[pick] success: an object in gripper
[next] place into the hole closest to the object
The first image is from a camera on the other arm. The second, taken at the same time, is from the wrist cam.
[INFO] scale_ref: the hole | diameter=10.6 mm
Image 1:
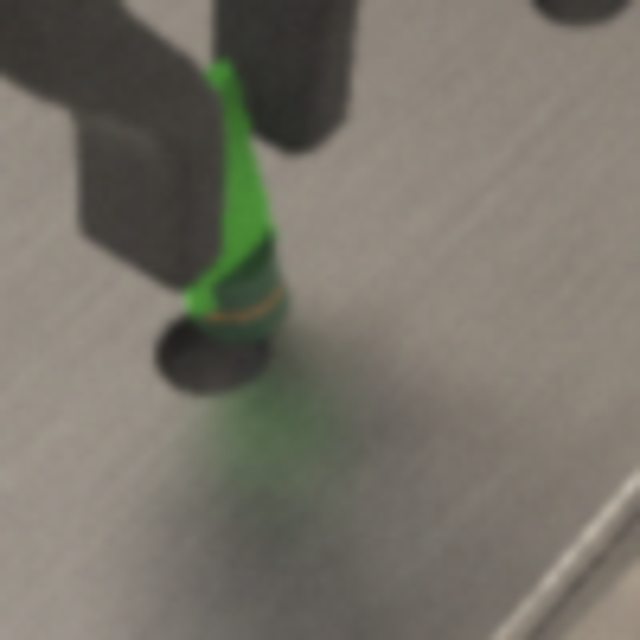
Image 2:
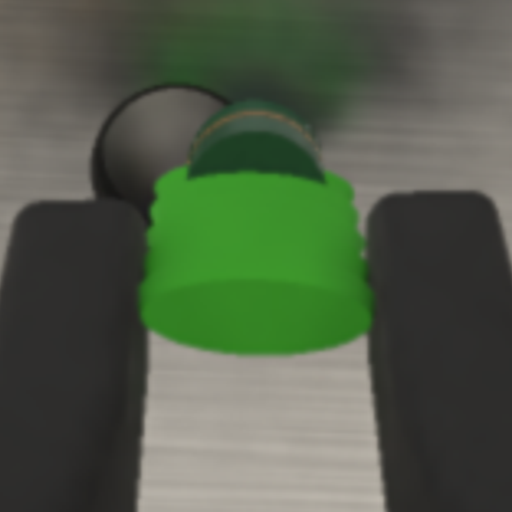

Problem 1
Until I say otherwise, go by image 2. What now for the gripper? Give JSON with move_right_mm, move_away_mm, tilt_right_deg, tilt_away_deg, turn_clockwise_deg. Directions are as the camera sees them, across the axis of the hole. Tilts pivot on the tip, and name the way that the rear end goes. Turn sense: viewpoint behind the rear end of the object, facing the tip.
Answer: {"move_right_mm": -5.3, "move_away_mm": 0.4, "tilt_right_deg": 0, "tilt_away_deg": 3, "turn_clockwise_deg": 0}
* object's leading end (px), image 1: (244, 309)
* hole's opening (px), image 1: (213, 349)
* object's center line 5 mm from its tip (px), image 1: (235, 275)
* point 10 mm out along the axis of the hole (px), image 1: (197, 283)
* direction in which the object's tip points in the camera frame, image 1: [0.06, 0.66, 0.75]
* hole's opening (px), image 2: (176, 168)
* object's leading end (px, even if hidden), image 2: (254, 167)
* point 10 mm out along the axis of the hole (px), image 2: (169, 221)
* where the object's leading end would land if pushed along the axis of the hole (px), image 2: (254, 165)
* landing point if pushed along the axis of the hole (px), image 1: (245, 312)

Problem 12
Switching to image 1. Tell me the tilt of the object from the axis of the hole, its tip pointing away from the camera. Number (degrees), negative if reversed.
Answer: -2

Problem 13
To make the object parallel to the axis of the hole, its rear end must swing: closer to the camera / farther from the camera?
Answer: closer
